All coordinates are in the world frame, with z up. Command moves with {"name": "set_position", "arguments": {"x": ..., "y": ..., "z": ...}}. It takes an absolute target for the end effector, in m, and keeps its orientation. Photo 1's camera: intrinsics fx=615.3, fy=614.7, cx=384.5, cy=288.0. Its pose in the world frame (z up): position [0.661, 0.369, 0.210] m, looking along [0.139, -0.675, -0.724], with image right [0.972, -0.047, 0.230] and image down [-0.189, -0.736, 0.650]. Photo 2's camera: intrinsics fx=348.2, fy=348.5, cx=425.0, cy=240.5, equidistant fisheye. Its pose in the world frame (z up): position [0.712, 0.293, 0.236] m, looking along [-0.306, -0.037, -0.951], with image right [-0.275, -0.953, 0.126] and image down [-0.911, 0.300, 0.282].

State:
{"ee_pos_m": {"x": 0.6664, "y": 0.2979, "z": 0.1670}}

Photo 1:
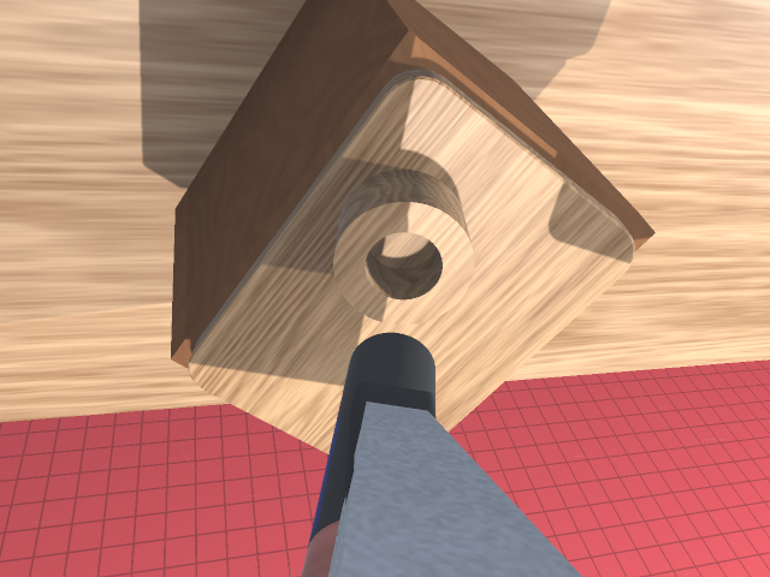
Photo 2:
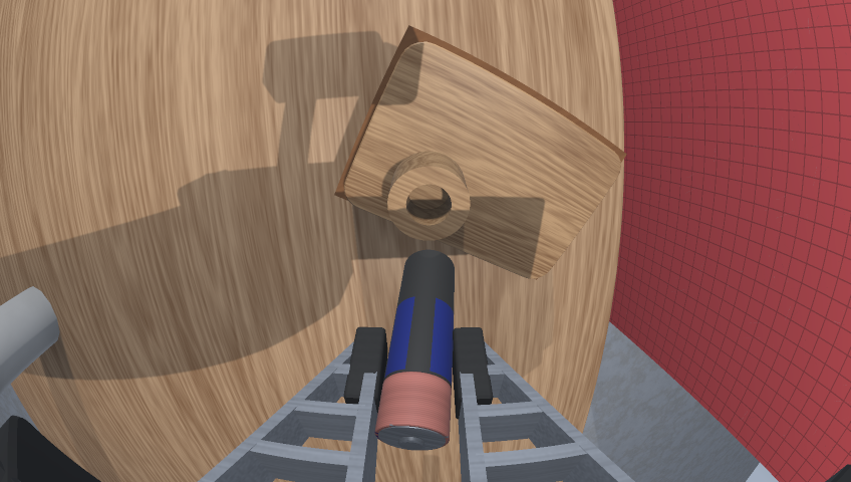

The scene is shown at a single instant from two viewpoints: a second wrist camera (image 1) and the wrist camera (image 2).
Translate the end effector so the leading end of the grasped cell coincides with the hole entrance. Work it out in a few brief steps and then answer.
Now at {"x": 0.6664, "y": 0.2979, "z": 0.1670}
Move by {"x": 0.0103, "y": -0.0074, "z": -0.0328}
x: 0.6664 + 0.0103 = 0.6767
y: 0.2979 - 0.0074 = 0.2905
z: 0.1670 - 0.0328 = 0.1342
So: {"name": "set_position", "arguments": {"x": 0.6767, "y": 0.2905, "z": 0.1342}}
